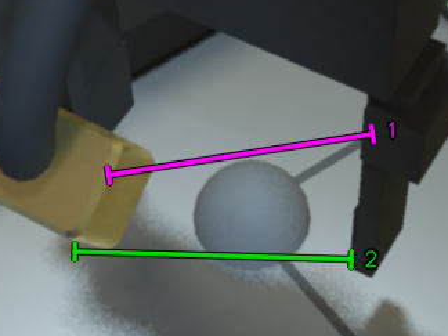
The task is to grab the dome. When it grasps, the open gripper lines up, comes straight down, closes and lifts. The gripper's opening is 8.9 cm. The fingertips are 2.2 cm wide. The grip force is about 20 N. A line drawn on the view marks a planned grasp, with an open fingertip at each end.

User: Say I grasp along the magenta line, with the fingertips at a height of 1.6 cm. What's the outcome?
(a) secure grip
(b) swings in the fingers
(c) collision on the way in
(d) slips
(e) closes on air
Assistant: d
